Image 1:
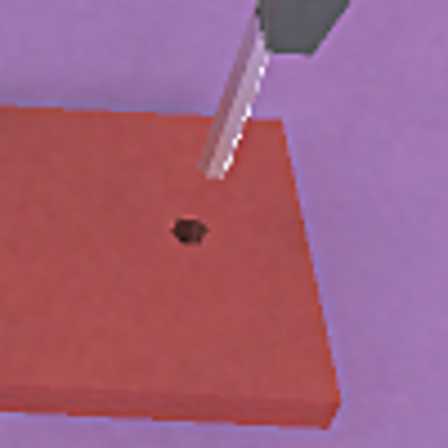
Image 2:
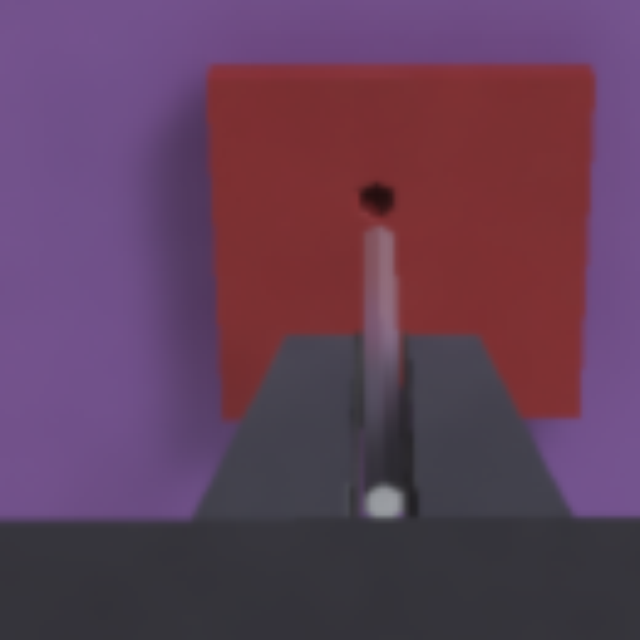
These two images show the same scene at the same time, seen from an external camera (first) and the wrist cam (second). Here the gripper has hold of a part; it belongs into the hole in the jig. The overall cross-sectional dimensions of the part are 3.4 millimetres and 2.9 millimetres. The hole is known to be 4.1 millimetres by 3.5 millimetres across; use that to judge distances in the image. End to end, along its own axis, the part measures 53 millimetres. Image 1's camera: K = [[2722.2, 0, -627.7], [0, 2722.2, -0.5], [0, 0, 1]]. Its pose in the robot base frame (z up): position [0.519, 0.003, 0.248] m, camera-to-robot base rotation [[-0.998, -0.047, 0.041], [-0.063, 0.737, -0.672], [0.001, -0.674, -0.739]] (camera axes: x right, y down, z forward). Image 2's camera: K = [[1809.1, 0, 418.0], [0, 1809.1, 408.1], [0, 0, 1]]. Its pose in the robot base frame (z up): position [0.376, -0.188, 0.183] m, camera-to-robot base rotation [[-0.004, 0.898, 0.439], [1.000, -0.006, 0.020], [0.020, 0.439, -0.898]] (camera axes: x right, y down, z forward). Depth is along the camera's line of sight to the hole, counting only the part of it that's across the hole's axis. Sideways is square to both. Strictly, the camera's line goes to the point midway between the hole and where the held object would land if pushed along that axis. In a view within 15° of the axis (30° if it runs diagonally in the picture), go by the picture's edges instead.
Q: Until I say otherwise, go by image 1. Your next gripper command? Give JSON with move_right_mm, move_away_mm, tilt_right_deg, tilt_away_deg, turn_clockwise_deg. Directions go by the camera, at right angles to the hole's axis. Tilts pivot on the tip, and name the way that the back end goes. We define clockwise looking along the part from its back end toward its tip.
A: {"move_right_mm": 0.0, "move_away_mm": 0.2, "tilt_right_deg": 0, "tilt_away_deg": 0, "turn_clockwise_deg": 0}
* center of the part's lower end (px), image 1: (211, 167)
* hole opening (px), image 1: (189, 230)
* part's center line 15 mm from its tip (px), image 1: (244, 78)
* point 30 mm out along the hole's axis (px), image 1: (253, 53)
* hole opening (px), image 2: (376, 201)
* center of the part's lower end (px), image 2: (378, 240)
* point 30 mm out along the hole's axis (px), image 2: (376, 315)
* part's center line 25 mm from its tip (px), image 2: (380, 344)
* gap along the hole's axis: 11.4 mm
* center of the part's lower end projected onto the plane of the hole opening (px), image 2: (378, 201)
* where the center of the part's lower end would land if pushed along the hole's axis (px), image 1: (188, 231)

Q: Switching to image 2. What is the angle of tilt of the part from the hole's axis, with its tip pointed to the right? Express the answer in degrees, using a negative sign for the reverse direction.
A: 0
